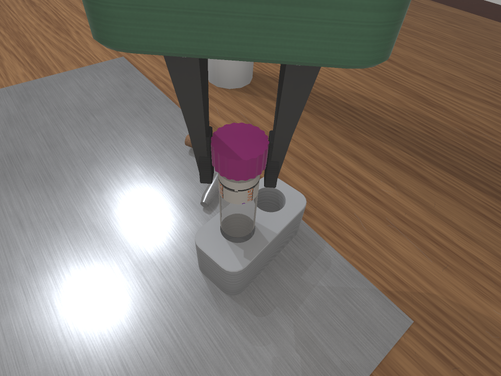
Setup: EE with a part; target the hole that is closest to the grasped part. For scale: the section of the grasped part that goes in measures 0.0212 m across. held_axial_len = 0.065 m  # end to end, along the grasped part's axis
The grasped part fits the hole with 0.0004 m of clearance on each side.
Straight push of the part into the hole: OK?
Yes. It's lined up and straight, so guide it straight in.
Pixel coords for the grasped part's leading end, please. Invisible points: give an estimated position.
[237, 223]
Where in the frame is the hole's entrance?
[237, 227]
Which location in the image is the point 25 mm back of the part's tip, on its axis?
[238, 197]
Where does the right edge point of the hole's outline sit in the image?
[255, 228]
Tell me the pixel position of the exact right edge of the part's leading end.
[253, 223]
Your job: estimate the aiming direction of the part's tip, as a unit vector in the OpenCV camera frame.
[-0.05, 0.66, 0.75]
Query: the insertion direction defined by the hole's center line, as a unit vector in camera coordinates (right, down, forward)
[-0.06, 0.66, 0.75]
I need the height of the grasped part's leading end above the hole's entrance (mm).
4.7
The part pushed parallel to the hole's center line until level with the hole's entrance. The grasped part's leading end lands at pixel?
[237, 227]
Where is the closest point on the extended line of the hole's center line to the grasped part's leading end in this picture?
[237, 223]
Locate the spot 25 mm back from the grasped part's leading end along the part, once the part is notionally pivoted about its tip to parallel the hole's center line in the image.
[238, 197]
